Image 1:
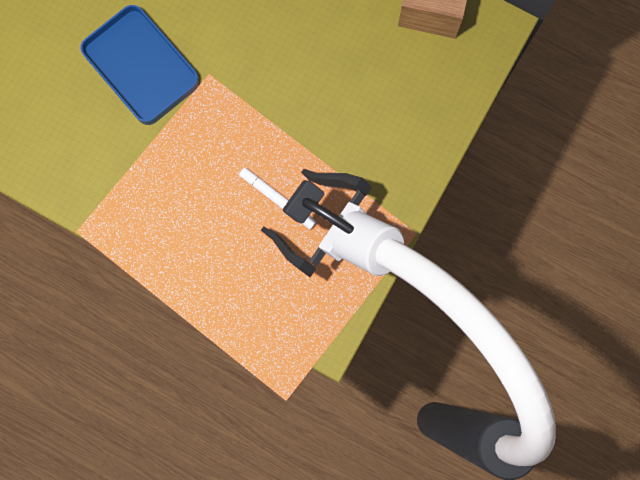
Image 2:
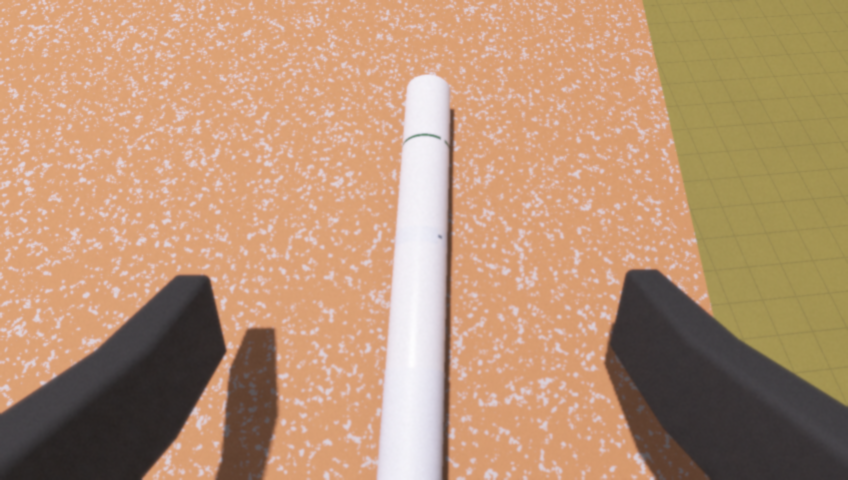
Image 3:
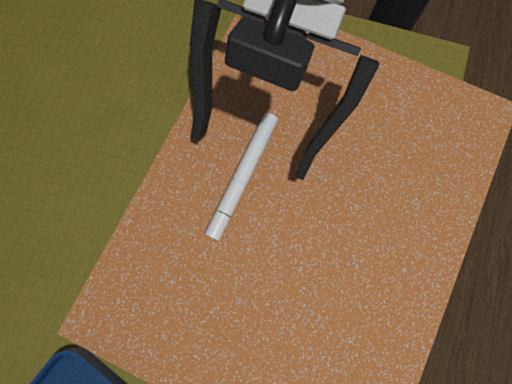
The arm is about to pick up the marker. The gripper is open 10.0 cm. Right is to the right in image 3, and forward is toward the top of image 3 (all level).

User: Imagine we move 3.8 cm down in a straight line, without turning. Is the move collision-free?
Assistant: No
